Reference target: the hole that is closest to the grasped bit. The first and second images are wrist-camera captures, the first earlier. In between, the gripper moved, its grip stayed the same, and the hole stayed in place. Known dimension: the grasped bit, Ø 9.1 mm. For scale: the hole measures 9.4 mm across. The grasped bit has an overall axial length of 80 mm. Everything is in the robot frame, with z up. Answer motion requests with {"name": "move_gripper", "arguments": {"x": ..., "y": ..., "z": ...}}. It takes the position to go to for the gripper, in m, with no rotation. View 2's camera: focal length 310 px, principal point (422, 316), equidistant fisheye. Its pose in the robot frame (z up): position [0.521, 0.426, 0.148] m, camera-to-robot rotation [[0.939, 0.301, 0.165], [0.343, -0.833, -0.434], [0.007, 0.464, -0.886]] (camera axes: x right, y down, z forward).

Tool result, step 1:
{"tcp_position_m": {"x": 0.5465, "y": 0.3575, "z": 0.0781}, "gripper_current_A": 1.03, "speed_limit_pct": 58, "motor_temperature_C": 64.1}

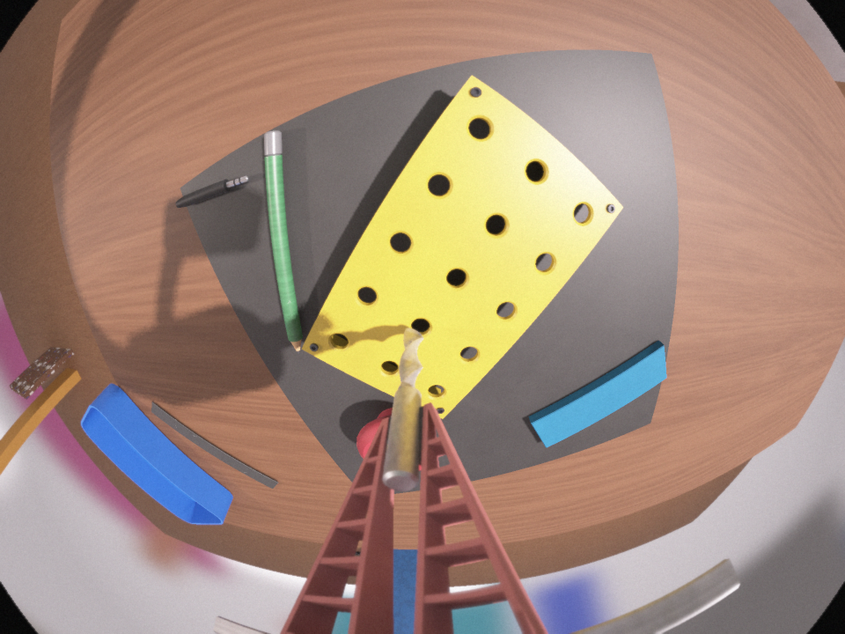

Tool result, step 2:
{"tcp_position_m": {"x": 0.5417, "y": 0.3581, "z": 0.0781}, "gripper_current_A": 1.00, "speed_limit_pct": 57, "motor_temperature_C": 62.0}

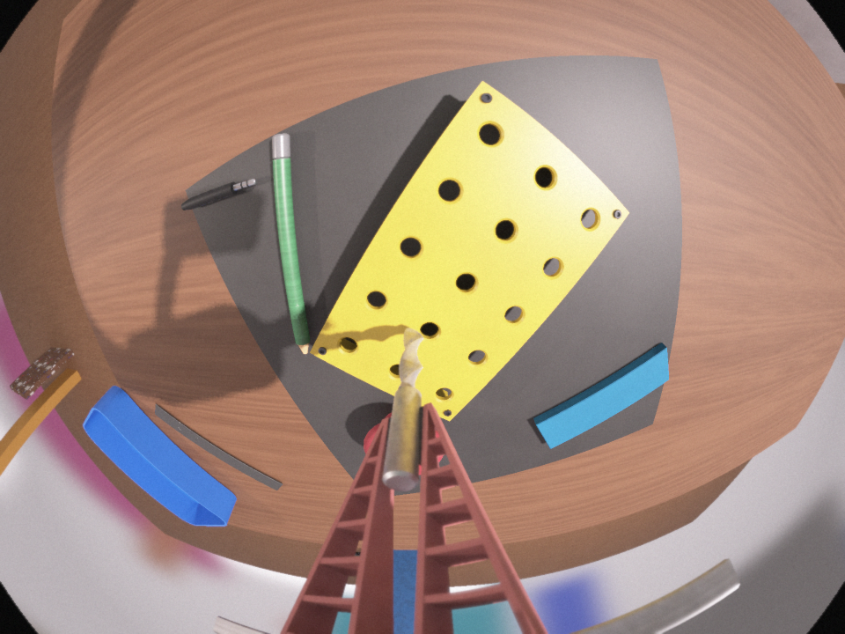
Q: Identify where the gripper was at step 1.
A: {"x": 0.5465, "y": 0.3575, "z": 0.0781}
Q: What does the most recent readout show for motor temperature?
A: 62.0 C
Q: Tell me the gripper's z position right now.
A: 0.0781 m
